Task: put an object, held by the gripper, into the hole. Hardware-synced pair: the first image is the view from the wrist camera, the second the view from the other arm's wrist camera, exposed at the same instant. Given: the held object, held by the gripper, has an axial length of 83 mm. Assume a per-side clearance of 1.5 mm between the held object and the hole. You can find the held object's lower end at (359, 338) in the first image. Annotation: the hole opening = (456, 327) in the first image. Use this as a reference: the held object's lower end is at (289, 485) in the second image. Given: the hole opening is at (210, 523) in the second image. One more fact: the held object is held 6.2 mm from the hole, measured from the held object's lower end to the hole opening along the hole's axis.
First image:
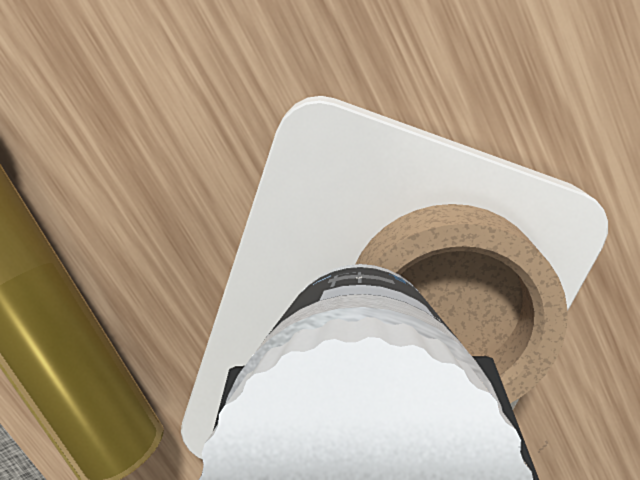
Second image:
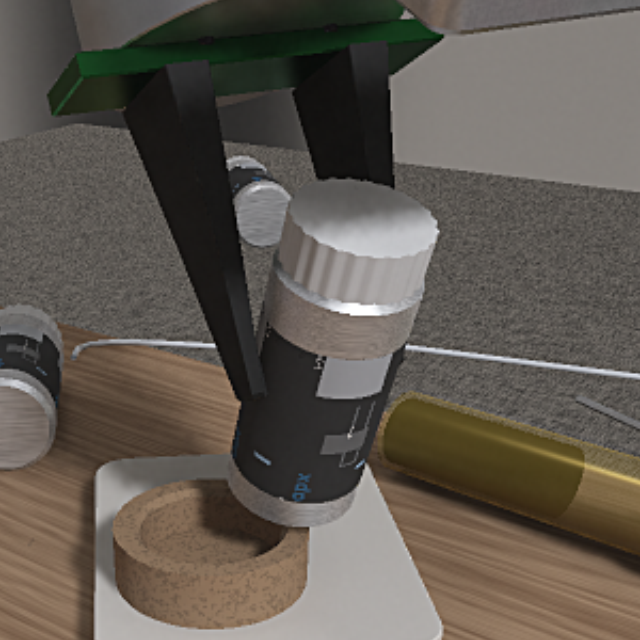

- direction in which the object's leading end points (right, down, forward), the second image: [-0.10, 0.69, 0.72]
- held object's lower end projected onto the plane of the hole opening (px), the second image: (288, 505)
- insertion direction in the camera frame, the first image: [0.03, -0.34, 0.94]
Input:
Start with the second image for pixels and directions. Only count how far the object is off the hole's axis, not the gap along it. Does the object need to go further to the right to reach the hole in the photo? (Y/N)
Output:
N
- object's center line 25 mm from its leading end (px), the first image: (360, 363)
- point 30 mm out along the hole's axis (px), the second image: (209, 423)
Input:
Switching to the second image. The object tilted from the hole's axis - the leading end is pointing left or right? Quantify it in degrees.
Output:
9.3° left
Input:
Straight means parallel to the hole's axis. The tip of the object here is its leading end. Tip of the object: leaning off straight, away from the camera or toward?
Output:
Away
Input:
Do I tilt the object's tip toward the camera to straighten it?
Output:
Yes.
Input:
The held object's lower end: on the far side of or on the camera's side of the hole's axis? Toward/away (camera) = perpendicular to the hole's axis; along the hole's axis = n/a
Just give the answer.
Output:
far side
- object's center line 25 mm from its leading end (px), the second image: (308, 416)
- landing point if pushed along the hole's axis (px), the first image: (359, 325)
